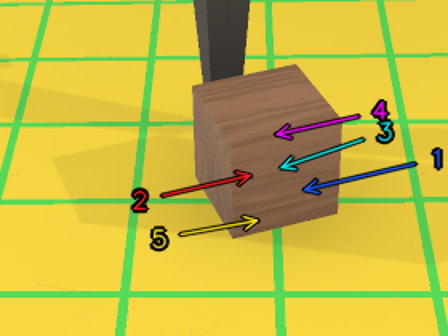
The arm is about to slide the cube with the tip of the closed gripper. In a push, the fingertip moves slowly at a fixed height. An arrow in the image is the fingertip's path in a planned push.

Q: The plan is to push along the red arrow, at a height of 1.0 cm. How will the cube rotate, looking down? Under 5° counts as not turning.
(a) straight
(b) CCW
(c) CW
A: a
